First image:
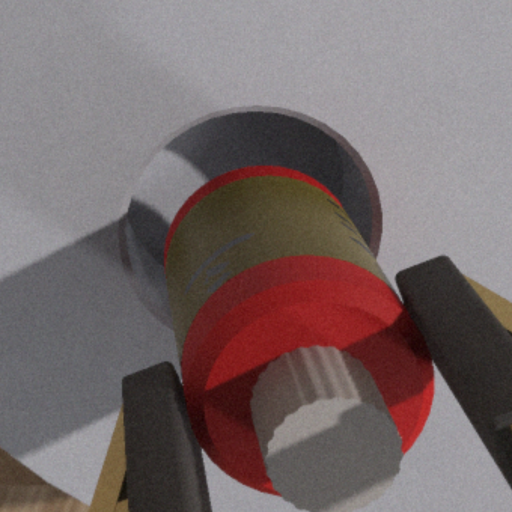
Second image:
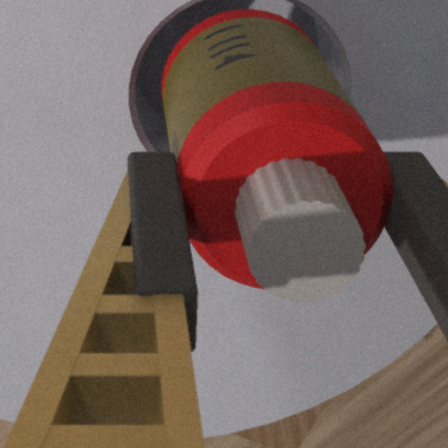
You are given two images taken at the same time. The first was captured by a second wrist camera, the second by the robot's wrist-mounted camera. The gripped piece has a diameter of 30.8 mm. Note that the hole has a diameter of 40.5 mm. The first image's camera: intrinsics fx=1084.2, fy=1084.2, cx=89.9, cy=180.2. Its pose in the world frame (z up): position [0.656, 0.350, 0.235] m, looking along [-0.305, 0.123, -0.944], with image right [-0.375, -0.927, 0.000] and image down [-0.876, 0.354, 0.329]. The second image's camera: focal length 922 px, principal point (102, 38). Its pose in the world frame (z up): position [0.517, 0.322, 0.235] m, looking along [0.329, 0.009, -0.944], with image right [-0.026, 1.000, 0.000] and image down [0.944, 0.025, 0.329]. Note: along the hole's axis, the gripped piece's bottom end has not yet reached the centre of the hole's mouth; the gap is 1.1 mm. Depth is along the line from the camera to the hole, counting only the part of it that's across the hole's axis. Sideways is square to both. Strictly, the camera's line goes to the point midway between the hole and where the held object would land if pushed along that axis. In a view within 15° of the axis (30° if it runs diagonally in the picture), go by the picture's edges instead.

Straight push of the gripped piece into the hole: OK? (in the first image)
Yes. It's lined up and straight, so slide it straight in.

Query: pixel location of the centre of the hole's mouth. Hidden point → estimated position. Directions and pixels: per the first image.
(250, 233)

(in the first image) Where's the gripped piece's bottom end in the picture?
(257, 250)

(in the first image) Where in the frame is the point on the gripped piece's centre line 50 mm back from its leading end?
(317, 414)

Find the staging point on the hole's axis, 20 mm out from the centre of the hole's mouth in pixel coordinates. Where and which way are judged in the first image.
(269, 284)

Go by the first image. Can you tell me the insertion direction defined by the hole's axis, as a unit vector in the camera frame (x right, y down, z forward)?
[0.00, -0.33, 0.94]

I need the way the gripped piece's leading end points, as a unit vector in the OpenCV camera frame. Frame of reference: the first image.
[0.00, -0.33, 0.94]

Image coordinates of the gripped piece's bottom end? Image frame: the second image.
(241, 82)

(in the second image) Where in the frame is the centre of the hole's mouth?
(239, 94)

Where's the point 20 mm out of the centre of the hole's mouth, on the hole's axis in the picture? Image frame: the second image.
(256, 139)

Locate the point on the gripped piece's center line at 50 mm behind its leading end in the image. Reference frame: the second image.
(292, 216)

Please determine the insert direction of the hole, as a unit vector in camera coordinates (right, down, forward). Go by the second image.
[0.00, -0.33, 0.94]

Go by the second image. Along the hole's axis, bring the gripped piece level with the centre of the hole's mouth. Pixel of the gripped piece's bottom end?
(240, 80)

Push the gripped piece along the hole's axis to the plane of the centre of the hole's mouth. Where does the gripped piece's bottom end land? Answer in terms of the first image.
(256, 248)

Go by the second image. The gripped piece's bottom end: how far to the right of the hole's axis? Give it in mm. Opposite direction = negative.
1.1

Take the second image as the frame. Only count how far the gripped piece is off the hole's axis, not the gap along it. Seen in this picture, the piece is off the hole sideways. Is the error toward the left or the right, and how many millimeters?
Toward the right, 1.1 mm
